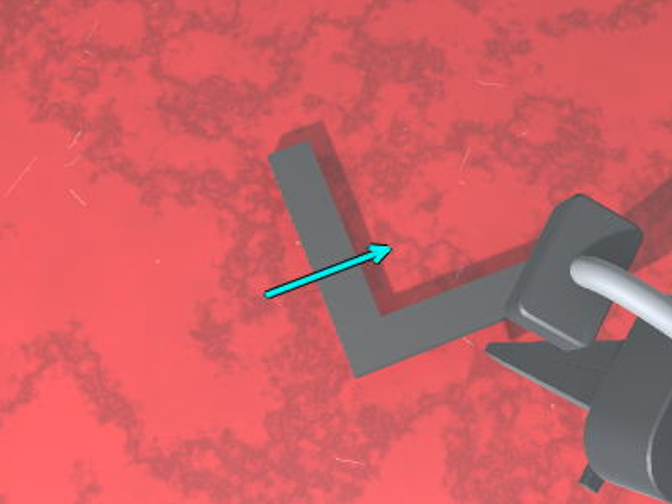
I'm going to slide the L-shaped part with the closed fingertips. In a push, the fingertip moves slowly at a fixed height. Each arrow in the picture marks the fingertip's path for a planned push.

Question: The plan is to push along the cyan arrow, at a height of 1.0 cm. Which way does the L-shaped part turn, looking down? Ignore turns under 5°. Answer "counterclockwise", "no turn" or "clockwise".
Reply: clockwise

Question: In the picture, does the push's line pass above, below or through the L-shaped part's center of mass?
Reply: Above it

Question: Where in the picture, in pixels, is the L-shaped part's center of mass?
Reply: (392, 278)

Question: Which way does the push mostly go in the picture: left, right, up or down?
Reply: right
